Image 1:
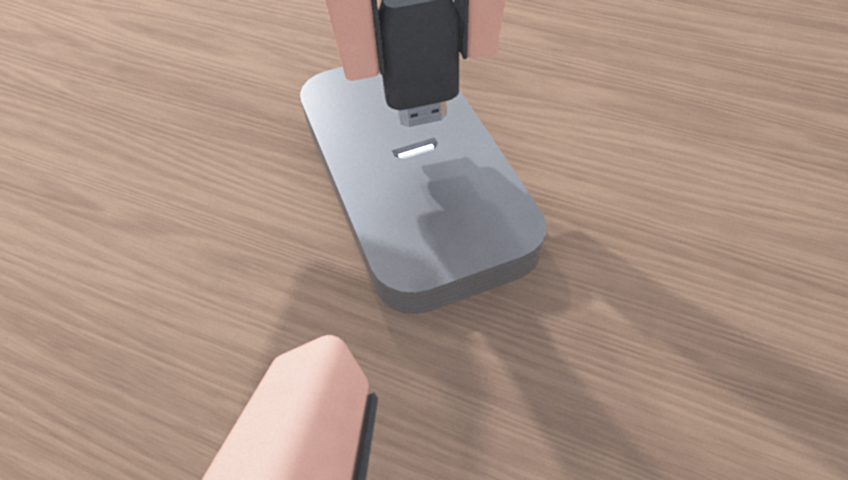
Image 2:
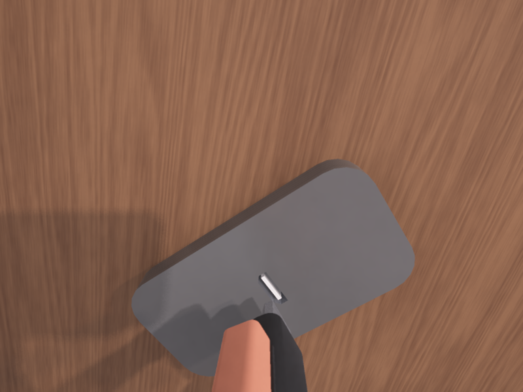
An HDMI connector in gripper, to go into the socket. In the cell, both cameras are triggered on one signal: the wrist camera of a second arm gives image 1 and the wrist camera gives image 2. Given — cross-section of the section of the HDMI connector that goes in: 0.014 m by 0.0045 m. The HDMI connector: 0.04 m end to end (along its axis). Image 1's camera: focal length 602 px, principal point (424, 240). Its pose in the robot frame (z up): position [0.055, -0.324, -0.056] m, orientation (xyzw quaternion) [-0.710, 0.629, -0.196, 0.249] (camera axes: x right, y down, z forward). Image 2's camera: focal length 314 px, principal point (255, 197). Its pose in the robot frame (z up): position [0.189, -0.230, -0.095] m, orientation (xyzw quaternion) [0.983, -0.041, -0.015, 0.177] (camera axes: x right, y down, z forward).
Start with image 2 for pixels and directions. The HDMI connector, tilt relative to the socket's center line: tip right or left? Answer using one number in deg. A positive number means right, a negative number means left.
0
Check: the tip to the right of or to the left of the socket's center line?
right
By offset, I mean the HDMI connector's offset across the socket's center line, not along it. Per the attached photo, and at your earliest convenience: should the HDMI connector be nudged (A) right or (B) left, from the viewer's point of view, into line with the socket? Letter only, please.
B
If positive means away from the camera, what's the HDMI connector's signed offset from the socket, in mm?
+2.6 mm
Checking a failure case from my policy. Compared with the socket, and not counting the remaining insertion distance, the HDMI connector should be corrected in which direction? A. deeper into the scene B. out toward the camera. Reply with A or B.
B
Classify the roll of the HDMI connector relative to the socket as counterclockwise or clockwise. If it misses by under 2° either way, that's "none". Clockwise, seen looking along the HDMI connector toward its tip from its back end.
clockwise
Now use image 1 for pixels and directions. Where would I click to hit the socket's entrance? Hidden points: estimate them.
(416, 148)
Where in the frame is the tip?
(423, 119)
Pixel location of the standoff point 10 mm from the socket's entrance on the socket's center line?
(414, 124)
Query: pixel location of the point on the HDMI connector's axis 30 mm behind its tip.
(417, 29)
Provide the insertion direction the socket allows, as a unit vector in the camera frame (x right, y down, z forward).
[0.04, 0.60, 0.80]
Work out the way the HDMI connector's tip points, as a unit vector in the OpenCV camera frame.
[0.05, 0.60, 0.80]
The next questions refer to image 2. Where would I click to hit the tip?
(275, 318)
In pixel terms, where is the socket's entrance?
(271, 289)
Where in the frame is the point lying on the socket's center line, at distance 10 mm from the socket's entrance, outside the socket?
(272, 308)
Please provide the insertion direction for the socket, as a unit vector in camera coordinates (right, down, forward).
[0.02, -0.35, 0.94]
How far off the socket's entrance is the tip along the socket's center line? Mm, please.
11.5 mm
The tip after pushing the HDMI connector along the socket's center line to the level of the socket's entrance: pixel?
(274, 295)
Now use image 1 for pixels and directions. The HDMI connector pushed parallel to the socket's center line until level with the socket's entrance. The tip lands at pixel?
(424, 147)
